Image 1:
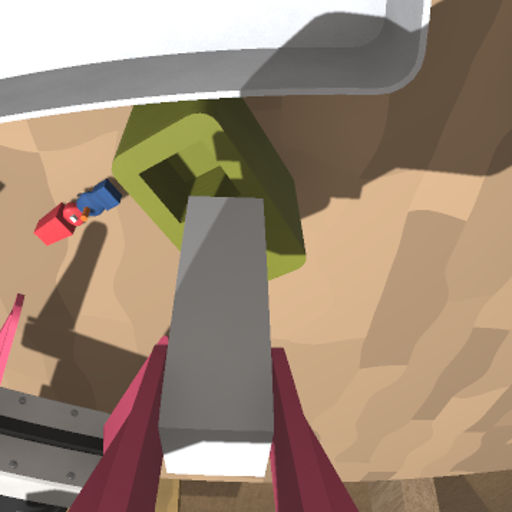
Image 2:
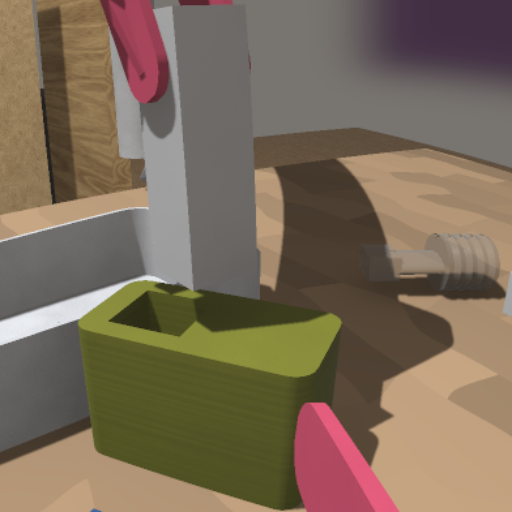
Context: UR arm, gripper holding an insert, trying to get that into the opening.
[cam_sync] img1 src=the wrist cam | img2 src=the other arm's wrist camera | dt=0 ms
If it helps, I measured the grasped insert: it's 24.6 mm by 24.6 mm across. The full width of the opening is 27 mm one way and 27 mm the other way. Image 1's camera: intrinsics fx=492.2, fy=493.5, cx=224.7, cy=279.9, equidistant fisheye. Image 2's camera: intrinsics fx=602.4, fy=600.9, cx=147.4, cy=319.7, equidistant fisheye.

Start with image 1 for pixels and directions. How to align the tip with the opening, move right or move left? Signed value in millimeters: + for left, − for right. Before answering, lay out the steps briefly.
Tip at (225, 226), opening at (190, 184)
Gap along the axis ≈ 14.7 mm
Pushed straight in, it lands at (225, 201)
Its miss has a component of 36.6 px right
Scale that way ≈ 2.75 px/mm
Offset = 36.6 / 2.75 = 13.3 mm
Final answer: 13.3
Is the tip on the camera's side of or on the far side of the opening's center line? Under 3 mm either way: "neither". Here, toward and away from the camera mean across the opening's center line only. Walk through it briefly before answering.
Image 1: tip at (225, 226), opening at (190, 184)
Image 2: tip at (205, 270), opening at (162, 311)
Let g be the gap along the axis, d the offset away from image 1's camera, and s the offset to the right in image 1
s ≈ 13.3 mm
In image 1 it looks 13.1 mm out along the axis: 0.58 g + 0.82 d - 0.05 s = 13.1
In image 2 it looks 13.0 mm out along the axis: 0.89 g - 0.4 d + 0.19 s = 13.0
Solving: g = 14.7 mm, d = 6.4 mm
Final answer: far side
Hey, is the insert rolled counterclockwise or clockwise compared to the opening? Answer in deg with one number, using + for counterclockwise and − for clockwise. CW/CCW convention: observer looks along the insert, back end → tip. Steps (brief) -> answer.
Across its tip, its midline runs from (189, 225) to (260, 227)
Matched to the opening, that would run from (195, 240) to (256, 212)
So it's rolled about 32° clockwise
Final answer: -32
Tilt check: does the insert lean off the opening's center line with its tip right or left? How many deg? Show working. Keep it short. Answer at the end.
Tip at (225, 226)
50 mm back along its center line: (220, 340)
If it were straight, that would be at (223, 343)
The difference has a component of 3.1 px left
At about 3.64 px/mm, that's 3.1 / 3.64 = 0.9 mm
Its back end leans asin(0.9 / 50) = 1° that way, so its tip points right
Final answer: right, 1 degree
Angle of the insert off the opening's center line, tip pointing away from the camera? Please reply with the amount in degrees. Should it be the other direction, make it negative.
2
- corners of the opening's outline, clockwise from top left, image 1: (138, 174), (201, 139), (241, 194), (180, 223)
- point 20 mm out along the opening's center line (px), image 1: (186, 219)
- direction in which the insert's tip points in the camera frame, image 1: [0.03, -0.70, 0.72]
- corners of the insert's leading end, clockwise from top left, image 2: (154, 268), (214, 252), (257, 272), (193, 291)
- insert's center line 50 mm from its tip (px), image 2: (195, 119)
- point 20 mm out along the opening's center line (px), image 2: (159, 257)
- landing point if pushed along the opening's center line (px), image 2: (205, 309)
